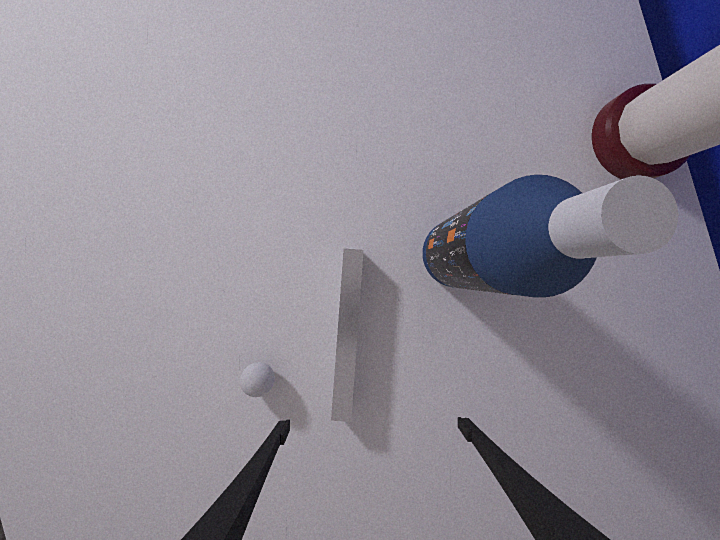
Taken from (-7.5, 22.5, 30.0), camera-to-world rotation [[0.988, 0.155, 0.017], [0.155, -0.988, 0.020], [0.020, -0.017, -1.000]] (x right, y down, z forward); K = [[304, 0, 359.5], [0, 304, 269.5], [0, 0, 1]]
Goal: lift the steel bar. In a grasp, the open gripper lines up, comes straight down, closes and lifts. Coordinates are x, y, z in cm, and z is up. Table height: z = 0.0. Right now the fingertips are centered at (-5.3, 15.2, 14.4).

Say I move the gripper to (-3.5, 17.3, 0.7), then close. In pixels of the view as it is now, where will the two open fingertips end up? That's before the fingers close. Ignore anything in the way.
(341, 335) and (430, 334)

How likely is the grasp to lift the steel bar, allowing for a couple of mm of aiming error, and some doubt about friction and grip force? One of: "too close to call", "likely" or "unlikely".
unlikely

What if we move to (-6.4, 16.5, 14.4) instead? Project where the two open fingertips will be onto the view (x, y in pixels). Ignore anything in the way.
(273, 397) and (440, 394)
